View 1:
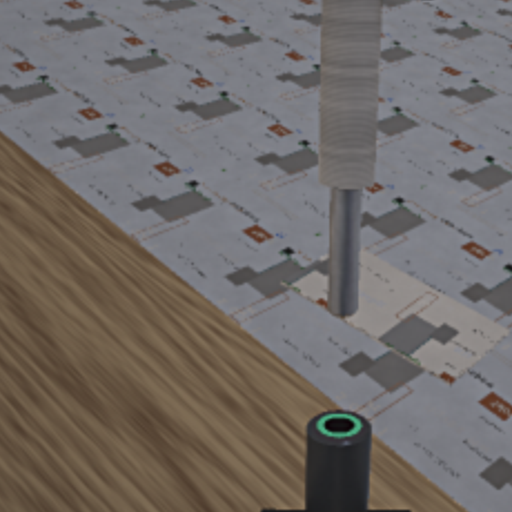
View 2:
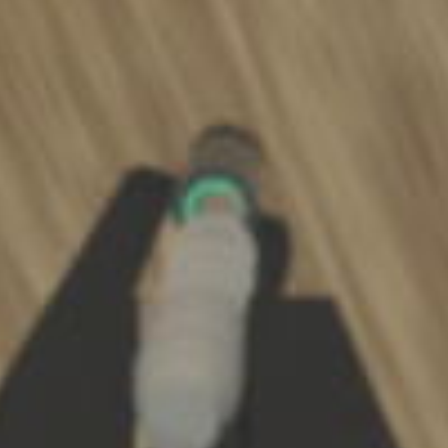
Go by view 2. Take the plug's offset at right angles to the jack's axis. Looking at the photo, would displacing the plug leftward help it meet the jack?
Yes

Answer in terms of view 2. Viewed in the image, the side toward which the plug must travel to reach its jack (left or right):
Left

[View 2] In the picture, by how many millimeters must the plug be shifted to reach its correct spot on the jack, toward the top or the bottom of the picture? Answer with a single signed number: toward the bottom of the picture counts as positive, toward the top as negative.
+3 mm
